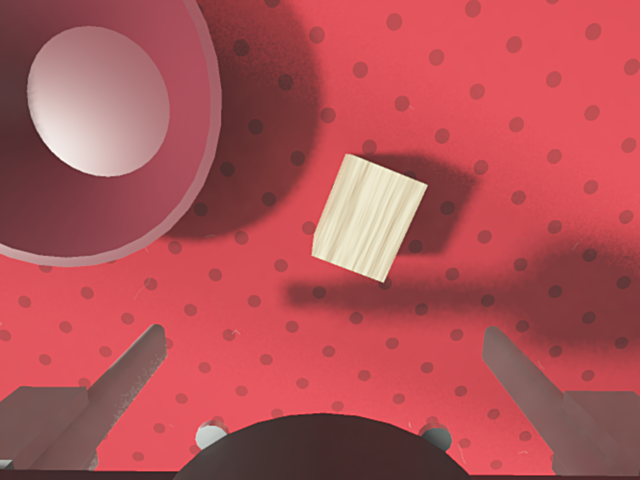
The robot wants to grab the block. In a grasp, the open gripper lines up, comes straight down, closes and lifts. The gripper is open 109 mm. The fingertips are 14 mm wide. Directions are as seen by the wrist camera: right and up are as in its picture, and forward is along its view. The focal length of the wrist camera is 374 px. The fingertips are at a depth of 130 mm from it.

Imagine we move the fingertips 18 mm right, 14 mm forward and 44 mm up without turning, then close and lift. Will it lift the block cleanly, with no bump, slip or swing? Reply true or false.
true
